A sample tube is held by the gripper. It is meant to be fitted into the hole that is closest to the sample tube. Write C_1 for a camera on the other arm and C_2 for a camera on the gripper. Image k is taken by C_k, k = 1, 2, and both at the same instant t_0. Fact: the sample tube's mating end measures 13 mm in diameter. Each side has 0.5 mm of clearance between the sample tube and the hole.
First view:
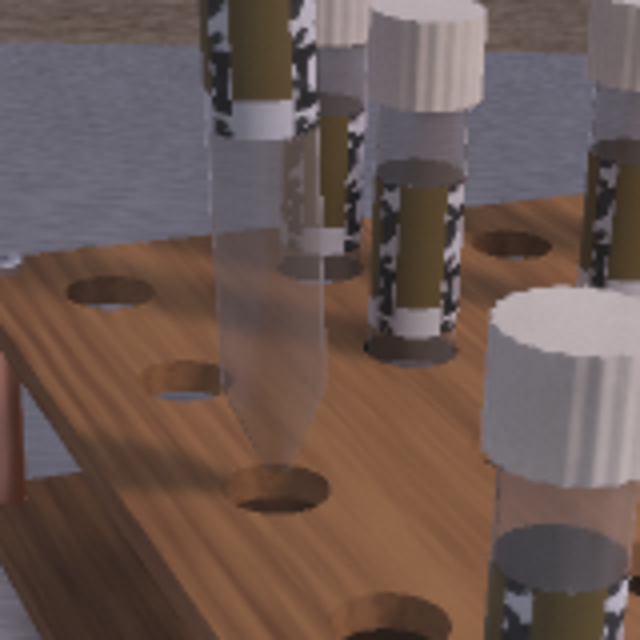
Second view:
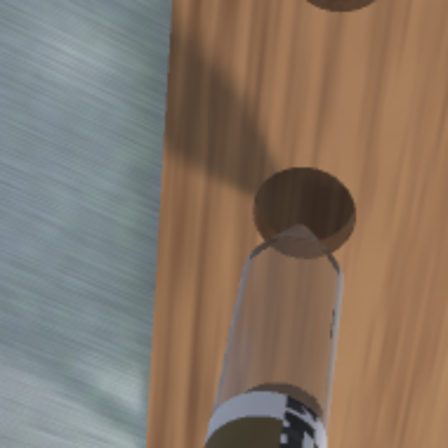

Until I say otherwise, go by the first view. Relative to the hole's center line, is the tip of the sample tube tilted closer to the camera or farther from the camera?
Farther

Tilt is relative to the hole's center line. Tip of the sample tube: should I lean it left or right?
Left.

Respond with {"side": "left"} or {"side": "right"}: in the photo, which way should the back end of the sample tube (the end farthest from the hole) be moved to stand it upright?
{"side": "right"}

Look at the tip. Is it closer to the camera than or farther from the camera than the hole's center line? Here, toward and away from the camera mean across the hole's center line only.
Closer

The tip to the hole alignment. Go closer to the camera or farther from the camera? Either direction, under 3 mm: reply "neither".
neither

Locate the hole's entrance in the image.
[276, 488]

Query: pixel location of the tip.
[277, 467]

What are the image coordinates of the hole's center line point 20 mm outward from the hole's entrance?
[278, 343]

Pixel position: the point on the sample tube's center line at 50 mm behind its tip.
[260, 83]

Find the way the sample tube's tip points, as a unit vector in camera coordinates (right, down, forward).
[0.00, 0.88, 0.48]

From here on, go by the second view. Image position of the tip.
[300, 235]

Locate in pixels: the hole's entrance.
[304, 214]

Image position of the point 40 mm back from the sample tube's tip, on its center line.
[272, 410]

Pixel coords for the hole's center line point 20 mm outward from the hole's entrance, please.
[302, 291]

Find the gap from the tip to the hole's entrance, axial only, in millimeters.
3.7 mm

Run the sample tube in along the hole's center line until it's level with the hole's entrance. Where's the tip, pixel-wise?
[300, 222]

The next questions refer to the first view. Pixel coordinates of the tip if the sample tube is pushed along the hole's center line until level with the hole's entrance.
[277, 493]
